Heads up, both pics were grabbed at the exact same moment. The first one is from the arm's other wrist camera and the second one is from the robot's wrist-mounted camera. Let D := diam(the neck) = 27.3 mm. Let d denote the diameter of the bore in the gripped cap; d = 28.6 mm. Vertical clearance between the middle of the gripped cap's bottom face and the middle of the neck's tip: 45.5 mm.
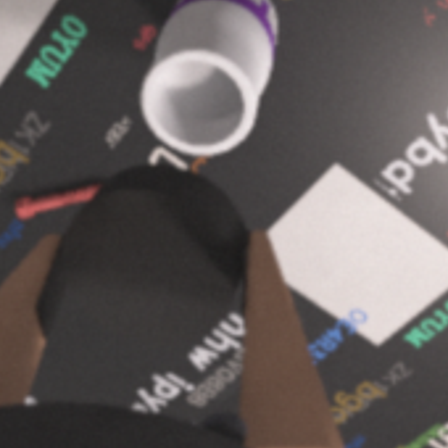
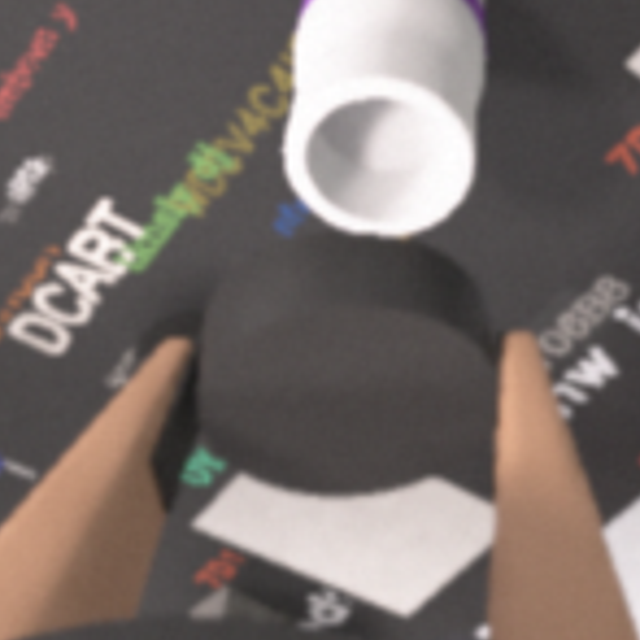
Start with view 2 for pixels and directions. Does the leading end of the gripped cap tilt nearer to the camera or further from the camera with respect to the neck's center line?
nearer
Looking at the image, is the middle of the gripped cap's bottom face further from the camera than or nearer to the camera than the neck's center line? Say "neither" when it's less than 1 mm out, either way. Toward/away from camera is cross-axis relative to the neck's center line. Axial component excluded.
nearer
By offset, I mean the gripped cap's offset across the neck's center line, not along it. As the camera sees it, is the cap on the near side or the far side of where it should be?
the near side
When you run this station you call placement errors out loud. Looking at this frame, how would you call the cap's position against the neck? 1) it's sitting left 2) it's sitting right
1
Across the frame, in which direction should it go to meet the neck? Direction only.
right
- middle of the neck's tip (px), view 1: (197, 105)
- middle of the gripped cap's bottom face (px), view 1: (166, 239)
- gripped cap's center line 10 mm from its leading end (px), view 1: (150, 266)
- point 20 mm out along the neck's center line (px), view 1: (184, 144)
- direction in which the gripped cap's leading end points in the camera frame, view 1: [0.13, -0.42, 0.90]
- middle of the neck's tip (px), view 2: (380, 162)
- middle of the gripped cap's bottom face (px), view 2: (349, 331)
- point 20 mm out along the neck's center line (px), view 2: (372, 245)
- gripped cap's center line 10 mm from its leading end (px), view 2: (352, 399)
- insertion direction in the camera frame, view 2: [-0.06, -0.61, 0.79]
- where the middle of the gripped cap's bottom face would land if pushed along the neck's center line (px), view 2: (373, 121)
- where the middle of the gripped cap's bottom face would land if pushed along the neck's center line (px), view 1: (201, 131)
